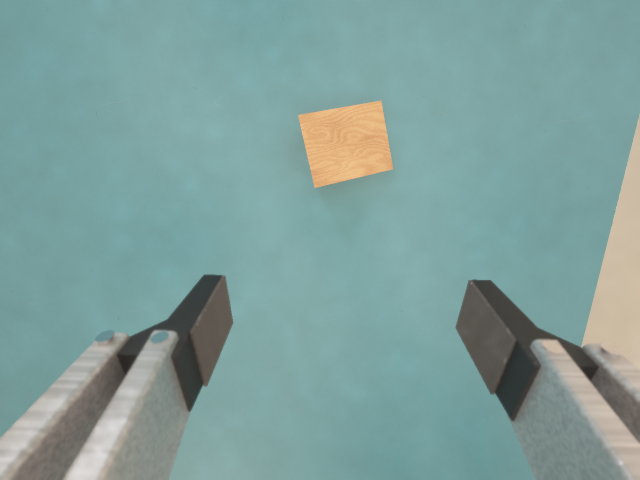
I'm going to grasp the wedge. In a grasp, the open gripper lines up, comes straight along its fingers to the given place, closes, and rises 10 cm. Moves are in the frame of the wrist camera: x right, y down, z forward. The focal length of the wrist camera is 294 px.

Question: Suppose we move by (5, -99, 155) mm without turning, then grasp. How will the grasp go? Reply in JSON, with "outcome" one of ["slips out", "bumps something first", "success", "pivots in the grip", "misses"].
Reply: {"outcome": "bumps something first"}

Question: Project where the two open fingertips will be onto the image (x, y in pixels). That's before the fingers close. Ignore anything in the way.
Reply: (286, 159) and (386, 160)
